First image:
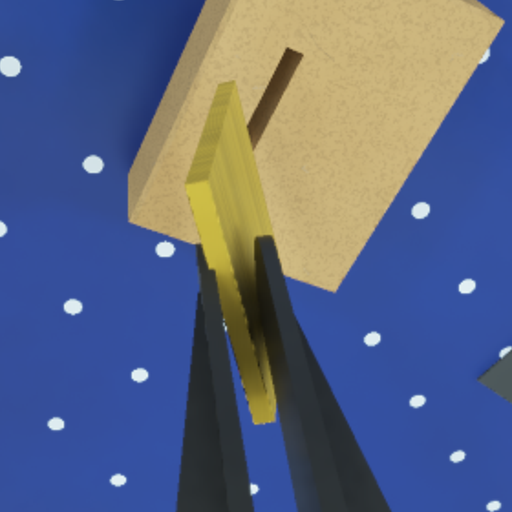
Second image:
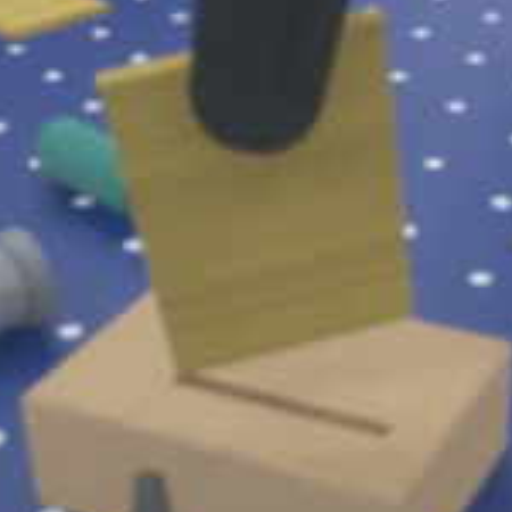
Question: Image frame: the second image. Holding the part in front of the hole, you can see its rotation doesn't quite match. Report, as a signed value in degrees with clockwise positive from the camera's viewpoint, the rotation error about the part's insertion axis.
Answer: -39 degrees
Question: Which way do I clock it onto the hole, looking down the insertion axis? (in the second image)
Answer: Clockwise
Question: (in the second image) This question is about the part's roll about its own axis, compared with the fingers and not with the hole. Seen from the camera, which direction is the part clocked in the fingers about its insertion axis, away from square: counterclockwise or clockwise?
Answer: counterclockwise
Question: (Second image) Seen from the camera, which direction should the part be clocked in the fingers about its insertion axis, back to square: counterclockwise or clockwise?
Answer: clockwise
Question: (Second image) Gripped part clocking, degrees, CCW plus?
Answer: +10°
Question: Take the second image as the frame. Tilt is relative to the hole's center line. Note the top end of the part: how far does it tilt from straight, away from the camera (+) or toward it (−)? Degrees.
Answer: -10°
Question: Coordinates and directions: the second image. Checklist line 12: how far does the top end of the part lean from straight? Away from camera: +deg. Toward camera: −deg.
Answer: -10°
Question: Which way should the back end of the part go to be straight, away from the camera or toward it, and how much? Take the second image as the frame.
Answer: Away from the camera, 10 degrees.
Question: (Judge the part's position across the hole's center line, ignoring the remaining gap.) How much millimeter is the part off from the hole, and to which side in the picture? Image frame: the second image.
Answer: 3.0 mm to the right
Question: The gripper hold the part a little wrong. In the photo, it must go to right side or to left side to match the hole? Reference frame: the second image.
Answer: Left side
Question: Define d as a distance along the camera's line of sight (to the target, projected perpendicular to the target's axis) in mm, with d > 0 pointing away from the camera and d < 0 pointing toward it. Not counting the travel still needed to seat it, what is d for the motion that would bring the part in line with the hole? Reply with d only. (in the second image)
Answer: 1.8
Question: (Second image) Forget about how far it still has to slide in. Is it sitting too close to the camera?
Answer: Yes
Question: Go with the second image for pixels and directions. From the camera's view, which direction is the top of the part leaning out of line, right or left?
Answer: Left
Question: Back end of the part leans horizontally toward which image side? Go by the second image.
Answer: Left
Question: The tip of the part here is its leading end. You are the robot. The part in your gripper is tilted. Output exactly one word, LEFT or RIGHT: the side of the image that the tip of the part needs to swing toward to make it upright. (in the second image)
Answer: LEFT
